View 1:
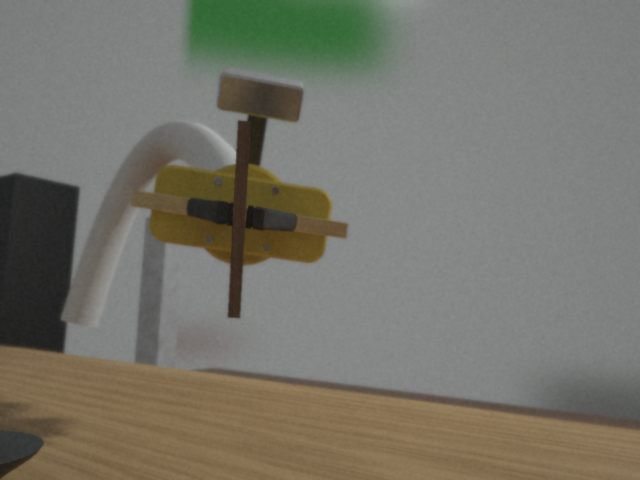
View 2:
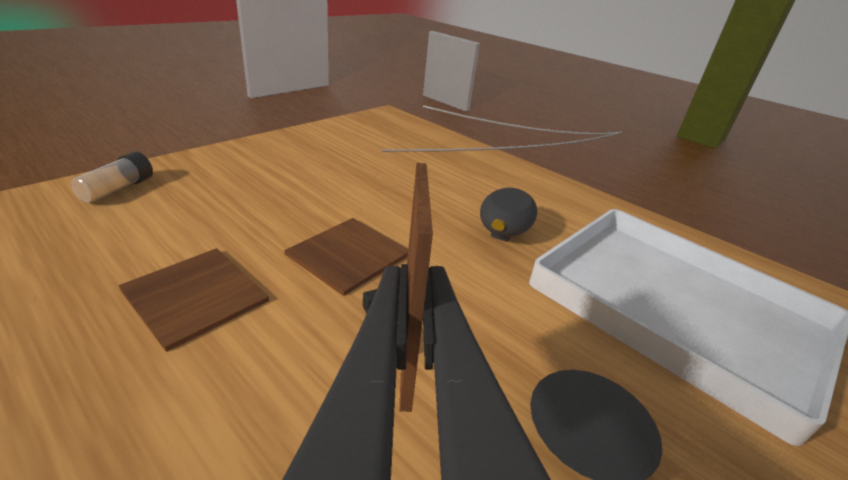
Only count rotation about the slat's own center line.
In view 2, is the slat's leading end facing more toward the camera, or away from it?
Away
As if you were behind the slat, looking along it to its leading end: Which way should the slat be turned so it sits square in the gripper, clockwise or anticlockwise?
Anticlockwise
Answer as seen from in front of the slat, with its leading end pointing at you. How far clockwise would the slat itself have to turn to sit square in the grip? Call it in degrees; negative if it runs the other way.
5
